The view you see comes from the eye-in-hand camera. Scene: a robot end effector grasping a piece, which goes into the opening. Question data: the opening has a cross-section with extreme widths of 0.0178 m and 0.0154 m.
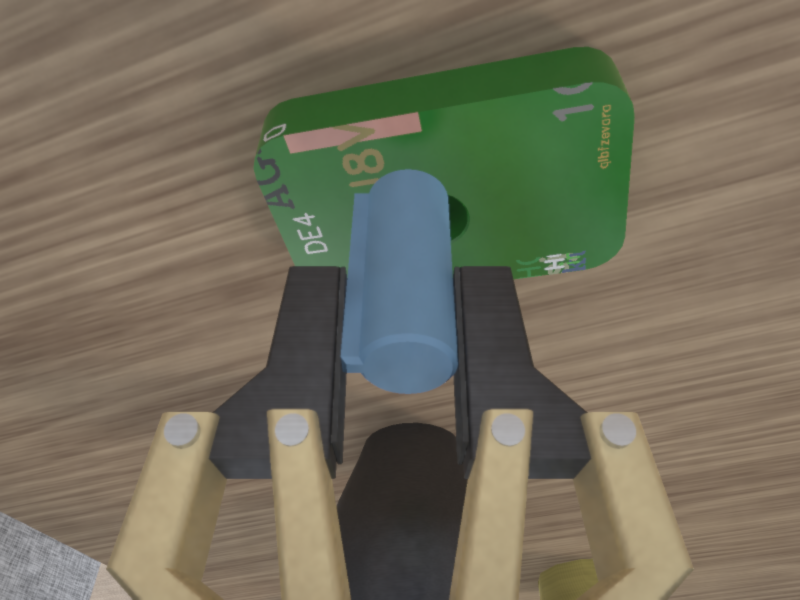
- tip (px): [408, 199]
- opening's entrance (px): [433, 221]
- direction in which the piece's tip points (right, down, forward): [0.01, -0.75, 0.66]
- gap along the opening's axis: 14.2 mm
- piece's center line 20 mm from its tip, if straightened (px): [408, 274]
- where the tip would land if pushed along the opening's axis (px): [407, 154]

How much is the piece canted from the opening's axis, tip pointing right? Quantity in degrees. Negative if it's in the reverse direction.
0

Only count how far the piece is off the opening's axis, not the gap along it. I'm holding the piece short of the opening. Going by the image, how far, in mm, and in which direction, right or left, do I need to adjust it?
5.1 mm, right

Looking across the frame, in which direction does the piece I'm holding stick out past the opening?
To the left.

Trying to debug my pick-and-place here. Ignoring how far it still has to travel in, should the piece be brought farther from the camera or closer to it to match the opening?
Farther

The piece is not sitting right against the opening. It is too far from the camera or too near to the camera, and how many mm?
Too near to the camera, by 18.1 mm.

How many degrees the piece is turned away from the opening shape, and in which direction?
11° clockwise

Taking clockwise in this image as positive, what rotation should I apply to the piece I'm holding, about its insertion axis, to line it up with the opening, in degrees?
-11°

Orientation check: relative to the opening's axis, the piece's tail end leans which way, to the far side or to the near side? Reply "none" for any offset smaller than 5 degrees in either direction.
none
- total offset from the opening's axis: 18.8 mm
